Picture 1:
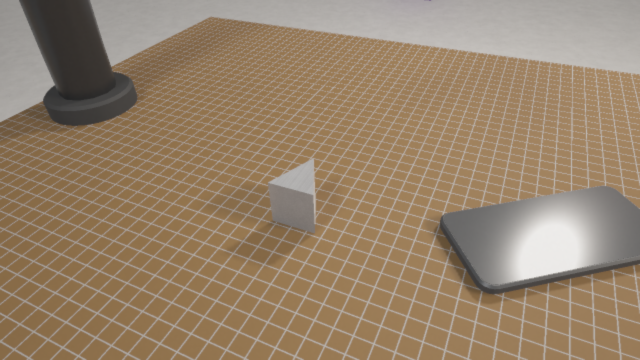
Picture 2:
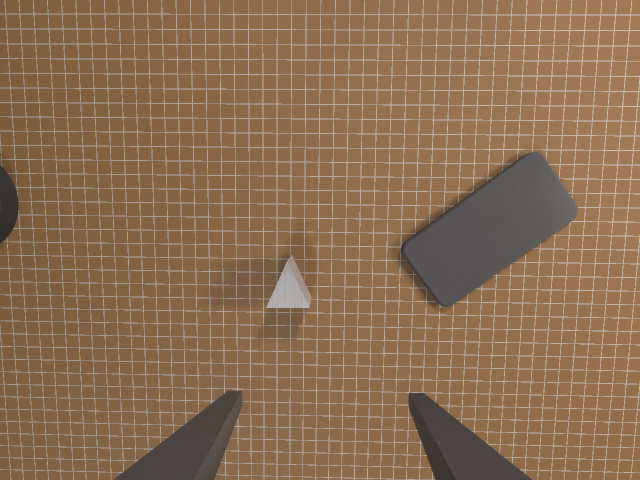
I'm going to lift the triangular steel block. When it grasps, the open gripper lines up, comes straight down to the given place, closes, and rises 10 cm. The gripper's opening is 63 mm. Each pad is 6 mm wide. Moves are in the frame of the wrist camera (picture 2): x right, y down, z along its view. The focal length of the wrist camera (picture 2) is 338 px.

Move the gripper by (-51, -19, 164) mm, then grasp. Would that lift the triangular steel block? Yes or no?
No

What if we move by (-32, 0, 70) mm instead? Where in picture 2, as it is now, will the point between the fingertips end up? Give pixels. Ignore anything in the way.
(269, 342)

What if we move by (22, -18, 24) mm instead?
(372, 332)

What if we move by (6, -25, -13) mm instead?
(343, 342)

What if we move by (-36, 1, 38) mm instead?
(250, 365)

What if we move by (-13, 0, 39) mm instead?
(296, 361)

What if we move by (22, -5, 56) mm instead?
(363, 341)
